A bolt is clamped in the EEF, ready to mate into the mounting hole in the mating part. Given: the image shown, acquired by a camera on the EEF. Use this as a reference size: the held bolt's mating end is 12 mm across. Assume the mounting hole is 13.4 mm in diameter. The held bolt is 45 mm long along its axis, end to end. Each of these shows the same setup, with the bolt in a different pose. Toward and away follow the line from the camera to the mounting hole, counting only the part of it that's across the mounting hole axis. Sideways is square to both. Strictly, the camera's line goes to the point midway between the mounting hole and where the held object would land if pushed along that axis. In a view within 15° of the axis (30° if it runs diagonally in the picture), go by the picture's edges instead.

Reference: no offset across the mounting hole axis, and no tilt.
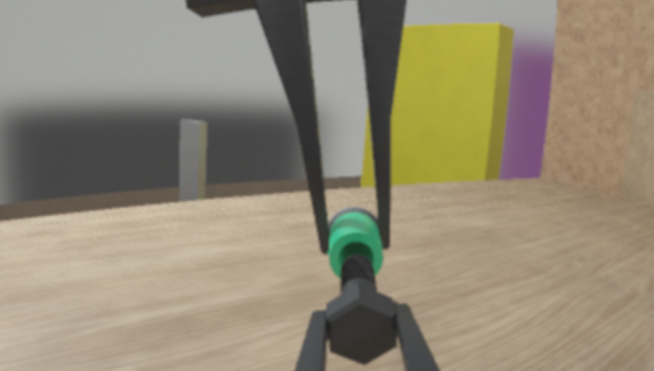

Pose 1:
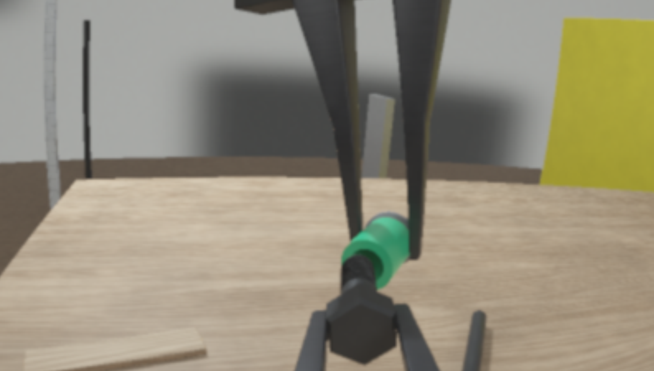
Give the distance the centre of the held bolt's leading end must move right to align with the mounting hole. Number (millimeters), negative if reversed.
+1.5
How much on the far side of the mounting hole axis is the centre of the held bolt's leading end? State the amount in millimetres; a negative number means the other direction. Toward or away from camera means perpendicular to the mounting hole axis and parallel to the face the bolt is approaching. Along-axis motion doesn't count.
-0.7
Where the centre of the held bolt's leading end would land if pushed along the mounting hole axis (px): (364,261)

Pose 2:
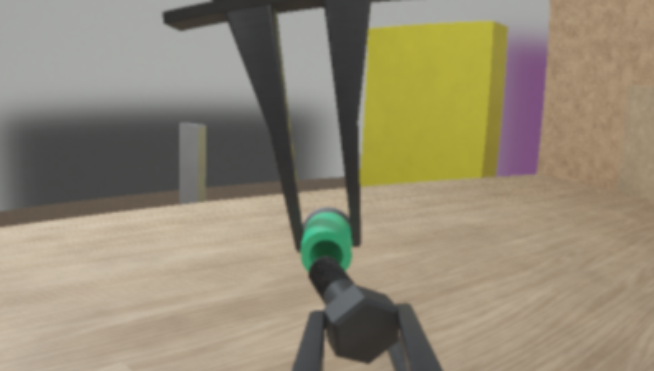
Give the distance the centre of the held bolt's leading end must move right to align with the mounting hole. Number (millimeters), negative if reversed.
+0.4
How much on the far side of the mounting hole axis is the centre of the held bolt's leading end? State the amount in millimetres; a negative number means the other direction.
-2.8
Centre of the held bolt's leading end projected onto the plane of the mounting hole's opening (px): (325,249)

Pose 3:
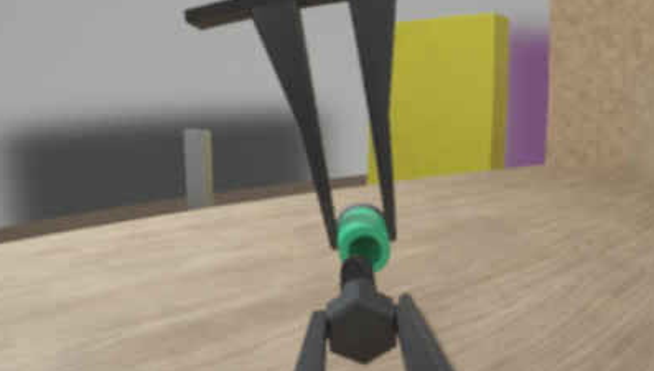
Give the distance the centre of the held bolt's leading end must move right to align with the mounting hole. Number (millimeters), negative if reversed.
+3.7
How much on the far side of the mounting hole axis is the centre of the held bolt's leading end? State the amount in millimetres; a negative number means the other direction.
-0.7
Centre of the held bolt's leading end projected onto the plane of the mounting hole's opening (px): (354,251)

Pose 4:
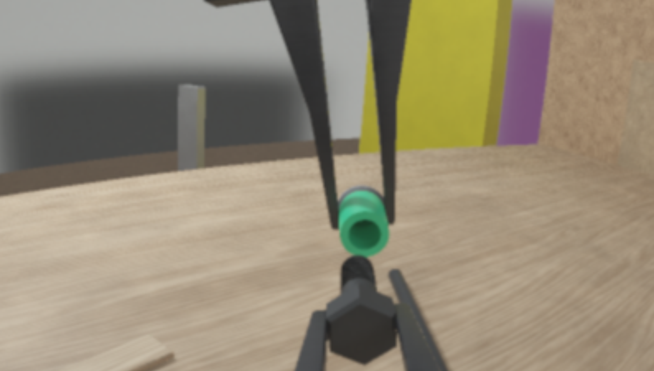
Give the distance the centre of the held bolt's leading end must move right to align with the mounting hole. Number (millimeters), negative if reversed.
+4.2
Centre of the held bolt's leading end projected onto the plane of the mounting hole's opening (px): (354,235)

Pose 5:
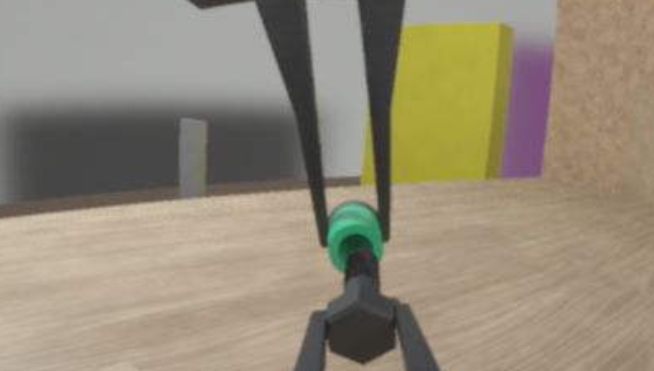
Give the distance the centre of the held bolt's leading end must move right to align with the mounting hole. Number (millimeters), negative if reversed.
-1.8
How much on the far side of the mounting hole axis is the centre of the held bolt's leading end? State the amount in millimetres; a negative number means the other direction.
+1.2
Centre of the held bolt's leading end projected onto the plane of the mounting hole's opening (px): (361,253)

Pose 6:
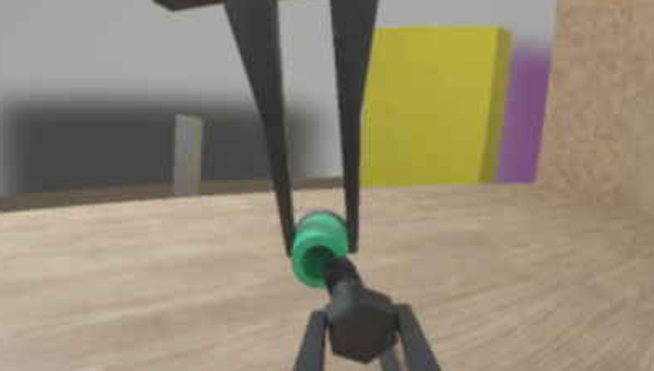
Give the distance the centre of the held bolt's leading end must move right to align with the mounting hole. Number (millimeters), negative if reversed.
-6.9
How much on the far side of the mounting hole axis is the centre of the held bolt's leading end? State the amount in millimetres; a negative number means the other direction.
+1.3
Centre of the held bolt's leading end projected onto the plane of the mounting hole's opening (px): (338,267)

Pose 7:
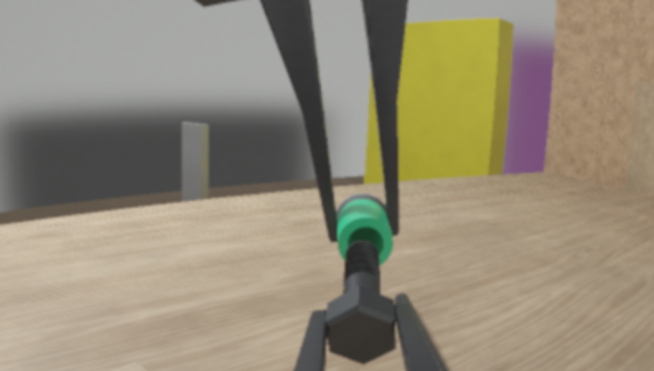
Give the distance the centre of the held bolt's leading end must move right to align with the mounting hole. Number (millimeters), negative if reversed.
+1.7
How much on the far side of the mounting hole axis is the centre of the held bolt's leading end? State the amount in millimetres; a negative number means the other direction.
+0.3
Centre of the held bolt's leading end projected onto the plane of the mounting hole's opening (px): (361,245)
